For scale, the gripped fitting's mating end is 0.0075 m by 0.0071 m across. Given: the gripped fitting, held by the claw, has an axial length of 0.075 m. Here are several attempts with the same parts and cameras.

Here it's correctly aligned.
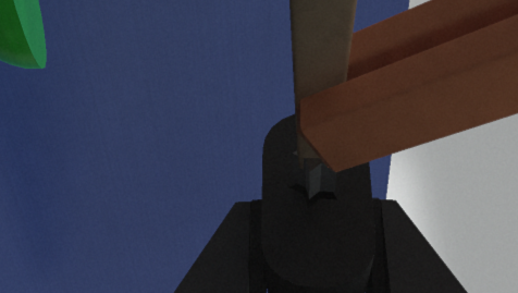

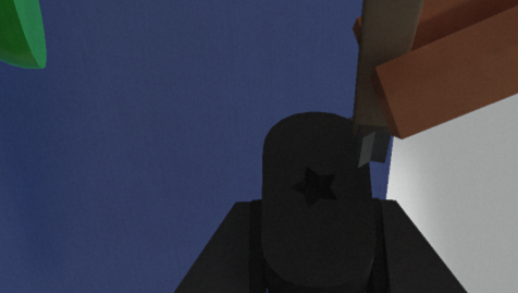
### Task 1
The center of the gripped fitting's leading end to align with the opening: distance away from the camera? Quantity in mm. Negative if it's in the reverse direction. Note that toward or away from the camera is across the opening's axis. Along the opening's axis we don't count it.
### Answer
-5.6
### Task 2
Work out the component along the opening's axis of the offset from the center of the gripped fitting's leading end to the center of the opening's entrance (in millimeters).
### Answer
4.0 mm
